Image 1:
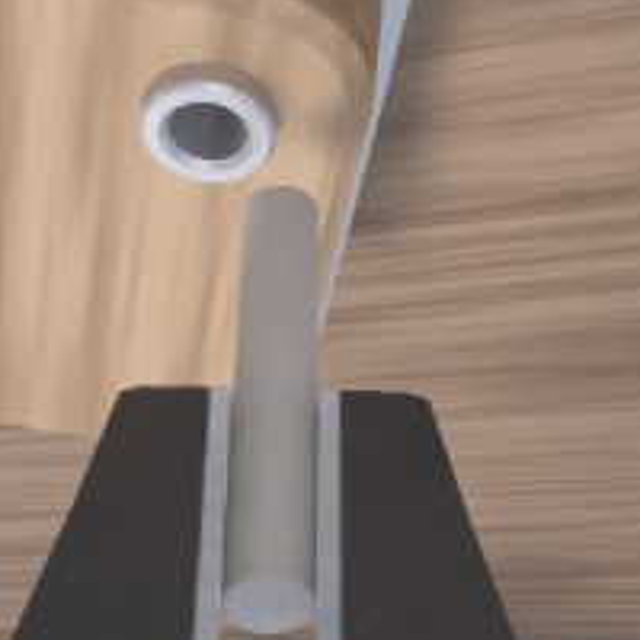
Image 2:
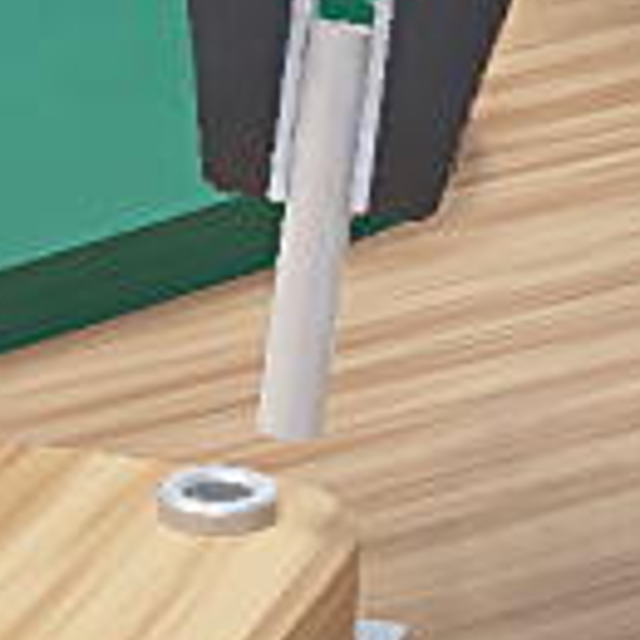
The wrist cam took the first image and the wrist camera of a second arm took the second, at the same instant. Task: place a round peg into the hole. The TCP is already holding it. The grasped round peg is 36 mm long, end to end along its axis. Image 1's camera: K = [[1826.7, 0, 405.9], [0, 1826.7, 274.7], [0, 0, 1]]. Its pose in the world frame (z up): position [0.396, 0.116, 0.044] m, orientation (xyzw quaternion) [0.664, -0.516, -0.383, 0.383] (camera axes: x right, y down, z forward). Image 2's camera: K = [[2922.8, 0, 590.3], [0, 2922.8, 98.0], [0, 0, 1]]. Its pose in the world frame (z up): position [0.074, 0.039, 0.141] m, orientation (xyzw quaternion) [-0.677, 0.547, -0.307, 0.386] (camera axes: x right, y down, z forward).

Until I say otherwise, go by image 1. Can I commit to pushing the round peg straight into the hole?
No. Swing the round peg's back end 4° left and 5° away from the camera, pivoting on its leading end. Move the round peg 7 mm left. Then slide it straight in.
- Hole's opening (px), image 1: (206, 137)
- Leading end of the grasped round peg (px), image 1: (280, 213)
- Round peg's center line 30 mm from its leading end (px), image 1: (271, 523)
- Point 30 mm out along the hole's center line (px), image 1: (148, 447)
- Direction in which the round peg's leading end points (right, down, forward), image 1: [-0.03, -0.69, 0.73]
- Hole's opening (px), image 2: (218, 486)
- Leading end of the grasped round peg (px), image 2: (290, 429)
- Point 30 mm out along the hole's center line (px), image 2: (228, 164)
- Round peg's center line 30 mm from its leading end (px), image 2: (333, 99)
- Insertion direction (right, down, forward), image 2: [-0.06, 0.97, 0.24]
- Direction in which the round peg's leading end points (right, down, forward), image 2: [-0.14, 0.98, 0.16]
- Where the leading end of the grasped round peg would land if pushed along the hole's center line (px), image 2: (287, 497)
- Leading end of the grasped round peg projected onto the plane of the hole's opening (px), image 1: (289, 155)
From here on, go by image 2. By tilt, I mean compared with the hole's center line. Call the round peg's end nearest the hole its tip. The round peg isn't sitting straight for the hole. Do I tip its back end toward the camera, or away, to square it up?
Toward
